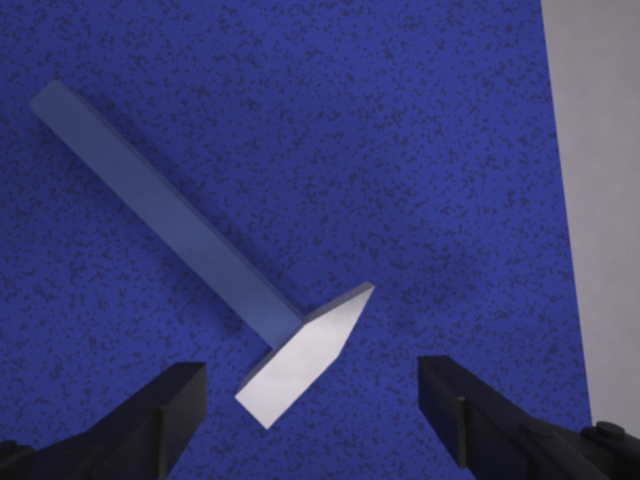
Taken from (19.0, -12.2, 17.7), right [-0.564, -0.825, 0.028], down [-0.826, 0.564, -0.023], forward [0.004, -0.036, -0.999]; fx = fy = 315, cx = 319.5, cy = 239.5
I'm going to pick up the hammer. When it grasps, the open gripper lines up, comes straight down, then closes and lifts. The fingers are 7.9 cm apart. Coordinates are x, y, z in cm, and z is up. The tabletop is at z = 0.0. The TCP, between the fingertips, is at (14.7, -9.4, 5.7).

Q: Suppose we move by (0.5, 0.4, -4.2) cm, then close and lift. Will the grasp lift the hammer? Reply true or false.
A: true

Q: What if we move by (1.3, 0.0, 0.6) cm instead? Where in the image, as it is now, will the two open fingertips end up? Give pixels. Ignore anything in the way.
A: (179, 364) and (402, 358)

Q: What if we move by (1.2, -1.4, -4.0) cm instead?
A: (243, 316) and (399, 313)

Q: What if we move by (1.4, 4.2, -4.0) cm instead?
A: (147, 377) and (307, 373)

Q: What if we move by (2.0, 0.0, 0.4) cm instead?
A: (173, 347) and (390, 341)
